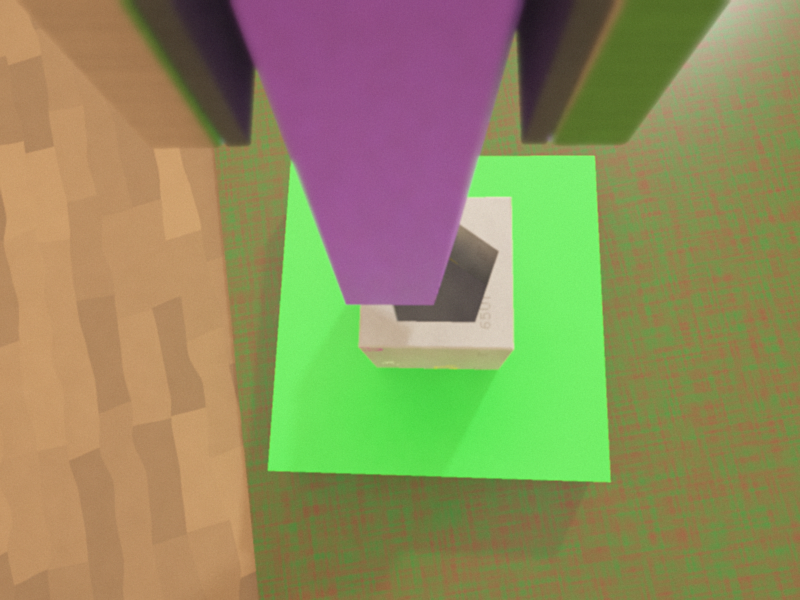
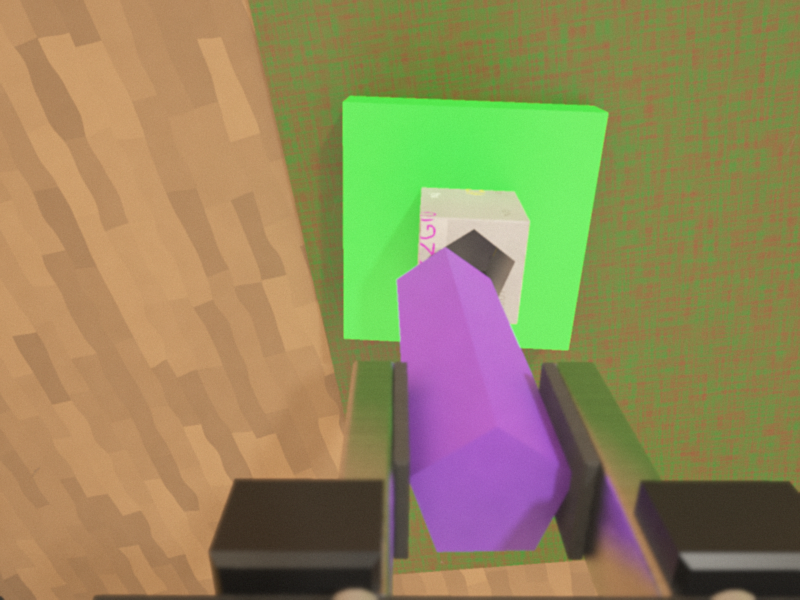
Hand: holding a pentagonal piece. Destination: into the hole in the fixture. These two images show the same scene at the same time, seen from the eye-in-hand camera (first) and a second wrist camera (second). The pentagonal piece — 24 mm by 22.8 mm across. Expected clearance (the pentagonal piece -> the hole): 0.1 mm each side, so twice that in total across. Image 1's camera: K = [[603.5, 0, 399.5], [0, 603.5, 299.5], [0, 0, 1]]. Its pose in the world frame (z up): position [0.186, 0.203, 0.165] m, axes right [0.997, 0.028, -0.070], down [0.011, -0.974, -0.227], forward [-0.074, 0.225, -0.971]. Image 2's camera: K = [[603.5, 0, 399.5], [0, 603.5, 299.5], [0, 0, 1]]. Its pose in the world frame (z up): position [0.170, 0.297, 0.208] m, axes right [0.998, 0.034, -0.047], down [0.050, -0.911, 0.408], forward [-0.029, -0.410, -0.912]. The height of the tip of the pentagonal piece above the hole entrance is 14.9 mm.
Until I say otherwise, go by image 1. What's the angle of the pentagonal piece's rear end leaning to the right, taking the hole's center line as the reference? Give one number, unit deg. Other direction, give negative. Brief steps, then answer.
Leading end at (389, 247)
50 mm back along its center line: (383, 76)
If it were straight, that would be at (343, 77)
The difference has a component of 40.4 px to the right
At about 10.89 px/mm, that's 40.4 / 10.89 = 3.7 mm
Its rear end leans asin(3.7 / 50) = 4° that way, so its leading end points to the left
So: 4
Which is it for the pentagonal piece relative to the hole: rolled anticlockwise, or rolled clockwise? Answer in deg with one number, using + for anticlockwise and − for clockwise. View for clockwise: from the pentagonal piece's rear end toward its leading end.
1
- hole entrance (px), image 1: (436, 270)
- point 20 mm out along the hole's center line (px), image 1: (435, 236)
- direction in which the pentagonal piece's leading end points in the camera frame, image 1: [-0.01, 0.23, 0.97]
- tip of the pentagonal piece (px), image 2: (442, 293)
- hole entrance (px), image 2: (470, 272)
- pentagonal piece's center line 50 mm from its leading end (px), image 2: (468, 403)
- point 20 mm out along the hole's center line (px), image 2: (475, 302)
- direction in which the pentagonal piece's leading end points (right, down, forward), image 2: [-0.03, -0.41, 0.91]
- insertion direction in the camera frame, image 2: [0.05, -0.41, 0.91]
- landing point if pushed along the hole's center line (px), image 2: (442, 272)
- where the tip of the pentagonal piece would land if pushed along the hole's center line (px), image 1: (396, 270)
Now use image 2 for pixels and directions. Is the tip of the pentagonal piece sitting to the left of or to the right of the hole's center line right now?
left
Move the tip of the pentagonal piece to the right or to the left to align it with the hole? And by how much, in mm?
right, 7.8 mm
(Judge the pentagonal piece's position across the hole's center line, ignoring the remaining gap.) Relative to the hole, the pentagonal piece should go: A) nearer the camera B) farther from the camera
B
